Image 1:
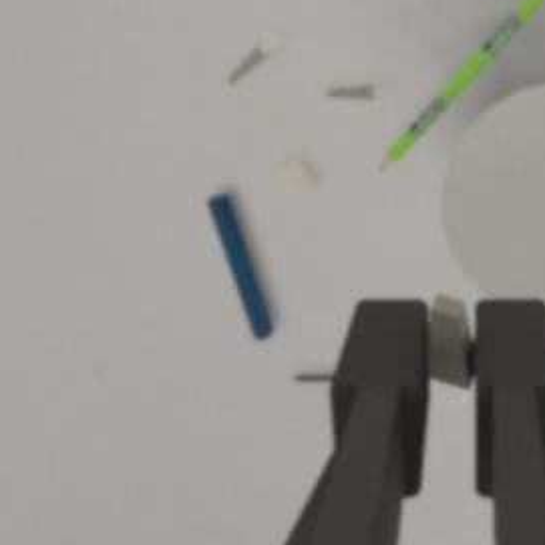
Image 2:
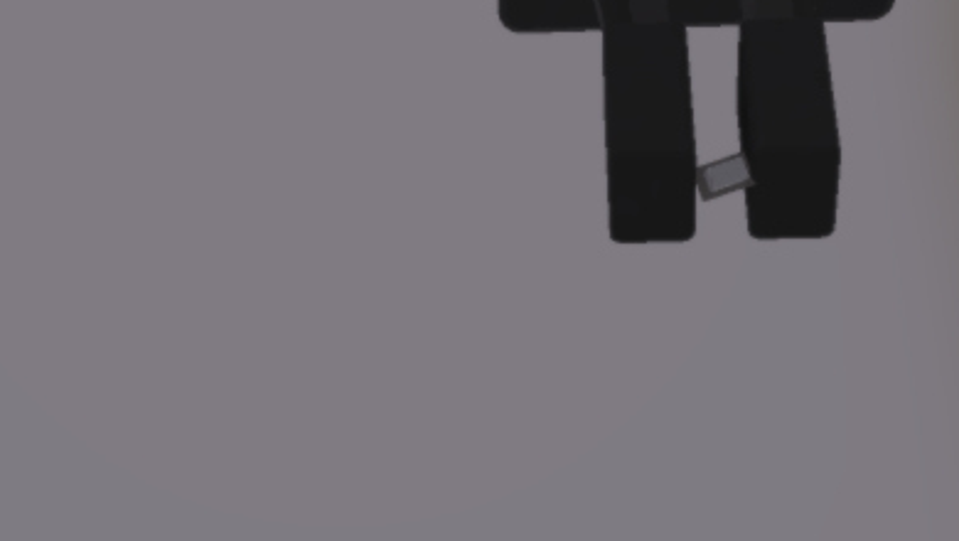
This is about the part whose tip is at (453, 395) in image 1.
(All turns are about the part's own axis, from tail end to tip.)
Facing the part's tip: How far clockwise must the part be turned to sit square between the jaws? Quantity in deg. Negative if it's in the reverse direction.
17.5
